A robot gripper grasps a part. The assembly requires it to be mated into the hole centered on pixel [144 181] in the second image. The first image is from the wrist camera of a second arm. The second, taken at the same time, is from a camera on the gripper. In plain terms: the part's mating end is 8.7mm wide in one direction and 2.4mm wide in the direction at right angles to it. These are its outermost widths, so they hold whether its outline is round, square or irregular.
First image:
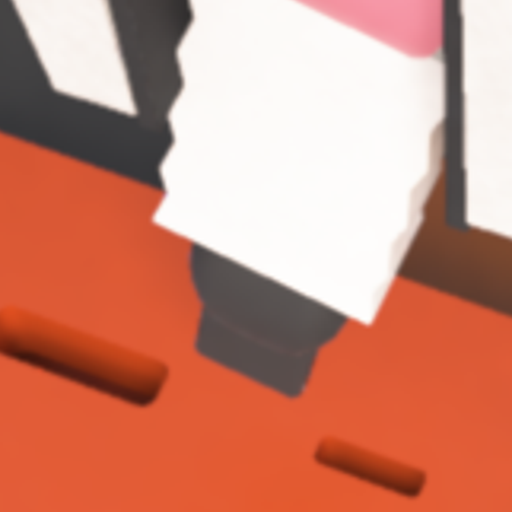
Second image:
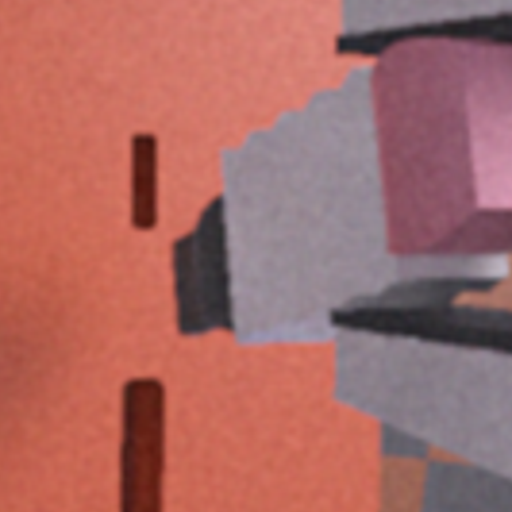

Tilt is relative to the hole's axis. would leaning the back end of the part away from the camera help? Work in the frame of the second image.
yes
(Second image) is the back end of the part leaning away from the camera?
no
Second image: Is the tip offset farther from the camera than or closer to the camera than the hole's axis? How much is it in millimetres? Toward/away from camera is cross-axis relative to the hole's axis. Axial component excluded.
Closer, 0.3 mm
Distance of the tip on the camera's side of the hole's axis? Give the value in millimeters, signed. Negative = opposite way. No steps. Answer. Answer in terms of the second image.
0.3
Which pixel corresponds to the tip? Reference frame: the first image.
[251, 364]
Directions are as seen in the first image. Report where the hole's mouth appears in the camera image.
[370, 466]
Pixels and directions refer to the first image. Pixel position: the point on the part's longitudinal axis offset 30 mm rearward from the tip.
[317, 116]
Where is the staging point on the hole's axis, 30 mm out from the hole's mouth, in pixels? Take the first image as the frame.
[369, 242]
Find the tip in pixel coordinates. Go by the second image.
[185, 288]
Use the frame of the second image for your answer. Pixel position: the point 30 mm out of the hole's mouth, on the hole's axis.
[305, 166]
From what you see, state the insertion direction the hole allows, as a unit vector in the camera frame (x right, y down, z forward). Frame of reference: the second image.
[-0.28, 0.07, 0.96]
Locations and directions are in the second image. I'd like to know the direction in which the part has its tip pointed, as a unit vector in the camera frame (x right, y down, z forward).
[-0.23, 0.26, 0.94]
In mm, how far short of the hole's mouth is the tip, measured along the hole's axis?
8.9 mm
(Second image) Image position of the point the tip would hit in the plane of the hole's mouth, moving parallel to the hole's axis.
[143, 286]
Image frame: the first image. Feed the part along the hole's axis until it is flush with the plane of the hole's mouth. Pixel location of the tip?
[258, 423]
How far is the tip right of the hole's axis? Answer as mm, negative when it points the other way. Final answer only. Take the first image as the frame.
-8.5
